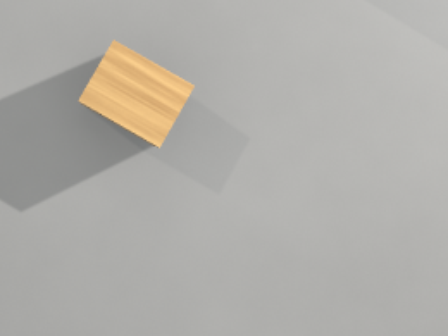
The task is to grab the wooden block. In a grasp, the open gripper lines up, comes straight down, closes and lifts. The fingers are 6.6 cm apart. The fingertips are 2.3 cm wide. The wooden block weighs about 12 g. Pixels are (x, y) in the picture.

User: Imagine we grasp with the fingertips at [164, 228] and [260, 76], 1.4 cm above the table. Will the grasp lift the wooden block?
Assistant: No
